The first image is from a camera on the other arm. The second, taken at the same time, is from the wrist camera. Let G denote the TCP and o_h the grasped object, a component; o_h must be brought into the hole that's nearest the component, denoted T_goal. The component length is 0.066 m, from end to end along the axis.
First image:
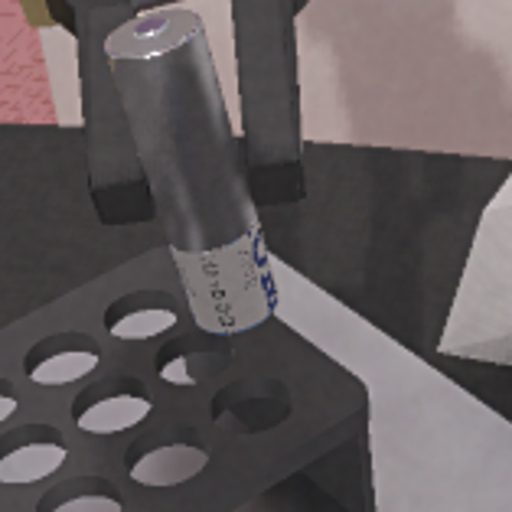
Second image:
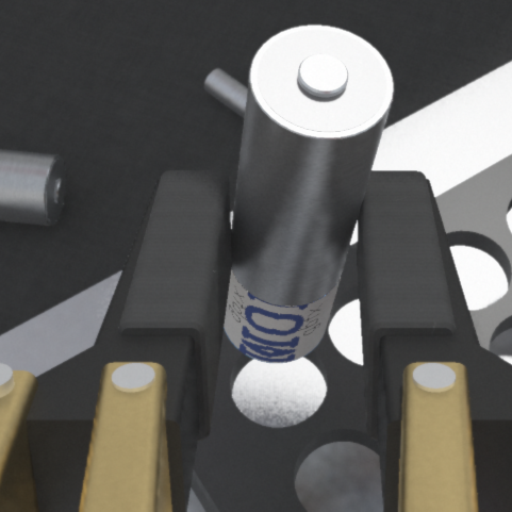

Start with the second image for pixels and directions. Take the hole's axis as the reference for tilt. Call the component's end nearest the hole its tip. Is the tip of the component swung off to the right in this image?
No.
